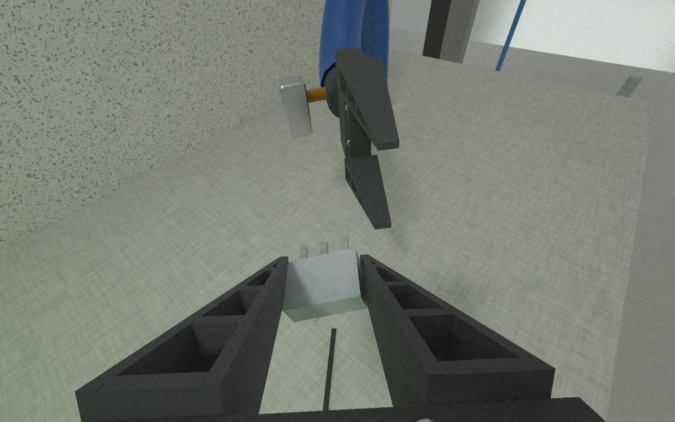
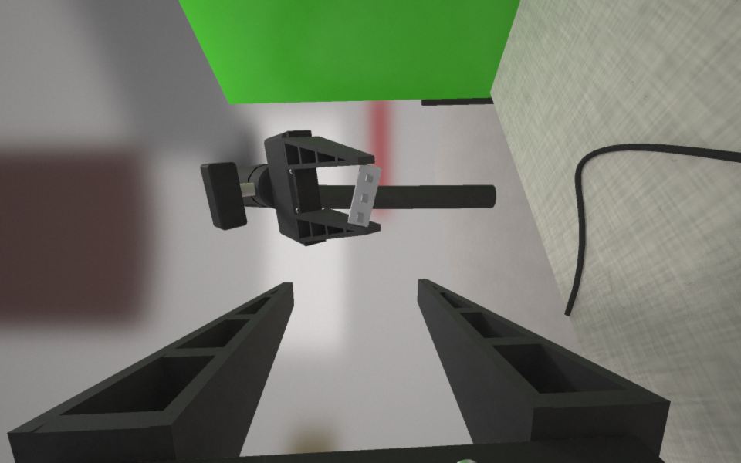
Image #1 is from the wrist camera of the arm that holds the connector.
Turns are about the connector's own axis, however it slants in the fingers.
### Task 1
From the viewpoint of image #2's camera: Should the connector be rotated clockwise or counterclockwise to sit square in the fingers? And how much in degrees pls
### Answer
counterclockwise, 18.8°

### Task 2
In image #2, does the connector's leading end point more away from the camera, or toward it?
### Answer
toward

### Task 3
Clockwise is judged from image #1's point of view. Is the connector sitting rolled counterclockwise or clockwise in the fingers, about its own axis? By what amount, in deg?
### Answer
counterclockwise, 18.8°
